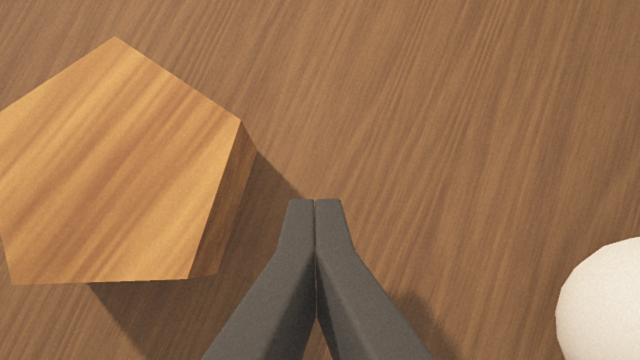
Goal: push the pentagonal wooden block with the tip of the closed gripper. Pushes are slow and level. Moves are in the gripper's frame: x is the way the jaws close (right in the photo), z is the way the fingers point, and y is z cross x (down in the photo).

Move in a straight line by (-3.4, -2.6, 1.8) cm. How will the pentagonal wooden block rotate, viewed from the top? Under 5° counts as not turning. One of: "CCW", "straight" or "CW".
CCW

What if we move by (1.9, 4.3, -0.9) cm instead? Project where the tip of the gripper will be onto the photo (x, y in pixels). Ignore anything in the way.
(370, 347)

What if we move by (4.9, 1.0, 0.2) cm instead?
(456, 250)

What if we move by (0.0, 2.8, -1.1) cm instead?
(316, 319)

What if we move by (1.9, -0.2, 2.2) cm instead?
(365, 195)

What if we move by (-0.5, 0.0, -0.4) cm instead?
(300, 238)
